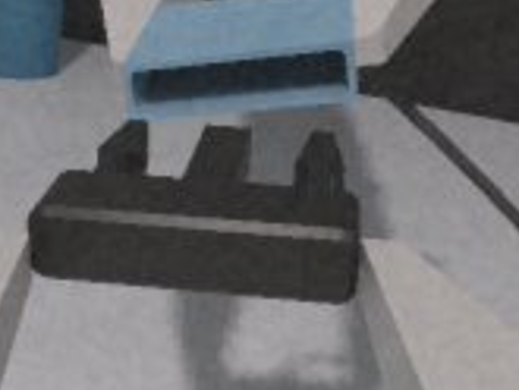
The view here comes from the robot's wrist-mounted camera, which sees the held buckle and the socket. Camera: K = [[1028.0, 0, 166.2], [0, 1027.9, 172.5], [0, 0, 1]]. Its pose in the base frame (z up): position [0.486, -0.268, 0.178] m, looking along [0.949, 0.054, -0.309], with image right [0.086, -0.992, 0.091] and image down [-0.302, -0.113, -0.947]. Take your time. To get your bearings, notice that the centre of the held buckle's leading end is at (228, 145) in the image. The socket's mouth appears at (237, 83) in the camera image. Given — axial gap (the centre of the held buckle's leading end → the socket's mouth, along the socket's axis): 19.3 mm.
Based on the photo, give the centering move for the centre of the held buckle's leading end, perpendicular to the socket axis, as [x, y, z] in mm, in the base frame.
[-0.4, 0.8, 2.8]
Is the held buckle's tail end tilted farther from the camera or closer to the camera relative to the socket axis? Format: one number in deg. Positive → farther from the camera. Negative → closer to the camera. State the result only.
-5
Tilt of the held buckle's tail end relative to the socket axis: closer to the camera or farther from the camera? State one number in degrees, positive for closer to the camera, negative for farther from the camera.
5
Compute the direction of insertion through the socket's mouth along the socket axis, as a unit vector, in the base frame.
[0.99, -0.06, 0.15]
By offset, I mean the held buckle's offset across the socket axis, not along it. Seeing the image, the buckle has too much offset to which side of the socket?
The right
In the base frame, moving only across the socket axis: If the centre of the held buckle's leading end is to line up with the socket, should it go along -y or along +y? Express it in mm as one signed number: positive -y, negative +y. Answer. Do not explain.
-0.8
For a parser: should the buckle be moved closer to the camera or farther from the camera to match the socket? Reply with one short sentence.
It should be moved closer to the camera.
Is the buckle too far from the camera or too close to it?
Too far from the camera, by 2.7 mm.
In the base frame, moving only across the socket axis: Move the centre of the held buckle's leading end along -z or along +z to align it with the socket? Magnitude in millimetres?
+z, 2.8 mm
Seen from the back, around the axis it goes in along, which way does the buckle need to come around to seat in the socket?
Counterclockwise
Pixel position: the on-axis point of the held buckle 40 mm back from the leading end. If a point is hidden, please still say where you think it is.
(188, 257)
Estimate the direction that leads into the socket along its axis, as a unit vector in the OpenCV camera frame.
[0.16, -0.43, 0.89]
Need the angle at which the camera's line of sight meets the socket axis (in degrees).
21°
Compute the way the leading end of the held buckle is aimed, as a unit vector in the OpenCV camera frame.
[0.17, -0.35, 0.92]
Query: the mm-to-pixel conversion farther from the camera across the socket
5.6
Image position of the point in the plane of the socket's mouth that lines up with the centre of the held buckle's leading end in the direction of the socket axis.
(240, 99)
